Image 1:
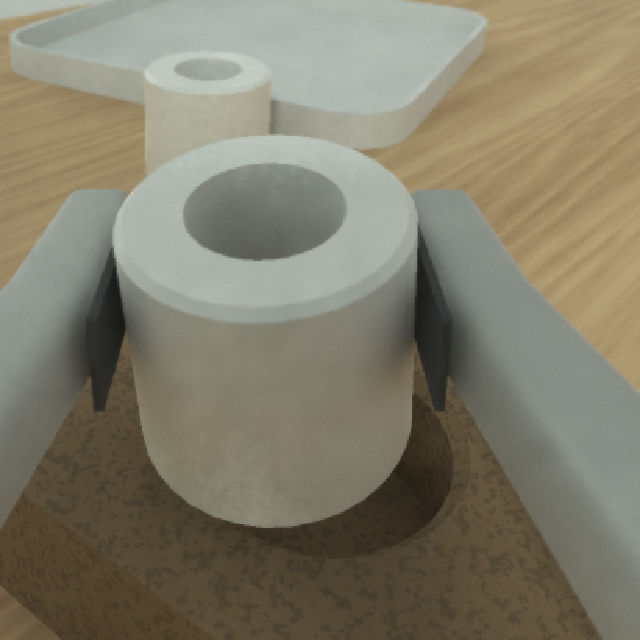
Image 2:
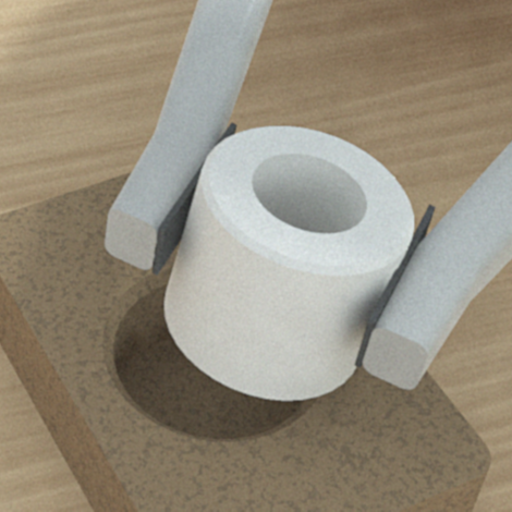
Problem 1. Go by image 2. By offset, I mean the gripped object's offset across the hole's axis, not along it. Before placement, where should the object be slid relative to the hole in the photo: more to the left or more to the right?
It should be slid more to the left.

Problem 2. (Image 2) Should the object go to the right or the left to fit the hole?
It should go to the left.

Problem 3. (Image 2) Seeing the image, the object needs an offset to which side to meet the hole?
The left

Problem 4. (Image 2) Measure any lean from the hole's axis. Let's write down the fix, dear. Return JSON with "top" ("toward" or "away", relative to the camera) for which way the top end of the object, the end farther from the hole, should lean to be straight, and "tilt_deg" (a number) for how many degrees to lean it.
{"top": "toward", "tilt_deg": 5}

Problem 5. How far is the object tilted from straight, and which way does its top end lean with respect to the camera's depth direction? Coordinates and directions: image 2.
5 degrees, top end away from the camera

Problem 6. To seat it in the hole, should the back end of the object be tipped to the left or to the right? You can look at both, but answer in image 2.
left

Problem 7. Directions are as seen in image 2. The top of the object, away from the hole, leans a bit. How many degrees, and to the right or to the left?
6° to the right

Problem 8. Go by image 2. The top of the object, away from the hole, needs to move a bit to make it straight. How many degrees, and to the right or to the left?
6° to the left
